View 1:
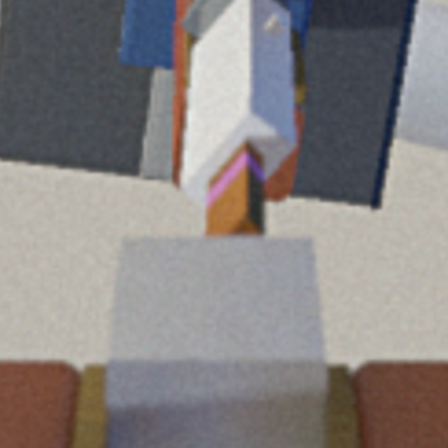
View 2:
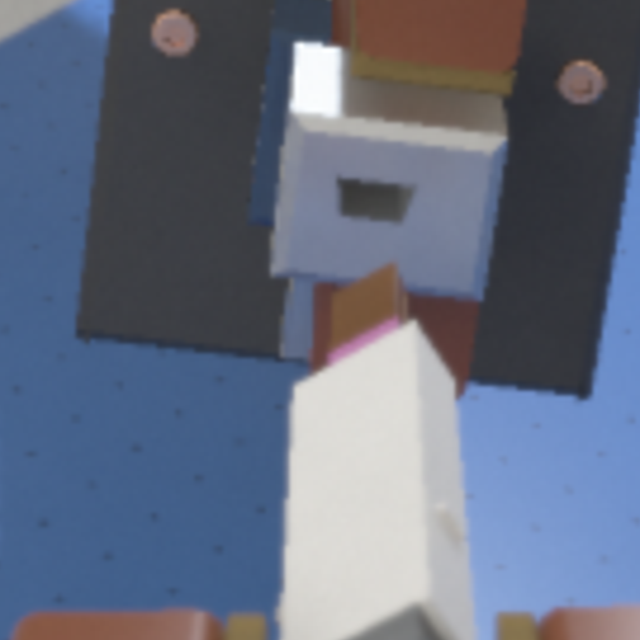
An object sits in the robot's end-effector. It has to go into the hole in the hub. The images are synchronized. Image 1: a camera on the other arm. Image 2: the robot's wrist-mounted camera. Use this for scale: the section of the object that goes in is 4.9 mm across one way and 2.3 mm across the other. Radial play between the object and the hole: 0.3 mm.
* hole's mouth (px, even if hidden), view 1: (206, 320)
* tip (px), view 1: (236, 246)
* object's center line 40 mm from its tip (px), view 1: (240, 43)
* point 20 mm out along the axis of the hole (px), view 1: (207, 187)
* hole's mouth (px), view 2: (374, 201)
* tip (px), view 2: (372, 289)
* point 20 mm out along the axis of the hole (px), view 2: (377, 322)
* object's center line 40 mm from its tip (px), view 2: (378, 634)
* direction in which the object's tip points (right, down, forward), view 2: [0.00, -0.26, 0.97]
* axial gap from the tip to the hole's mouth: 10.4 mm
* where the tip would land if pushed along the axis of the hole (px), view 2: (370, 228)
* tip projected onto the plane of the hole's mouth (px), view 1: (237, 320)

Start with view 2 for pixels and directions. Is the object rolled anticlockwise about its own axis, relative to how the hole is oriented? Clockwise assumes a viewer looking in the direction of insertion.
yes

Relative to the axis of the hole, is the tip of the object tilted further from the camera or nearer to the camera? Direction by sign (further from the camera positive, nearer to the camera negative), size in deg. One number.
-1.2

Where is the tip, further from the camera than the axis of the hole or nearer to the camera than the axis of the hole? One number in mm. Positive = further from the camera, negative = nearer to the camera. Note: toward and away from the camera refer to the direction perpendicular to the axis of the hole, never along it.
2.1

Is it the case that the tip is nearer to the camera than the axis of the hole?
no
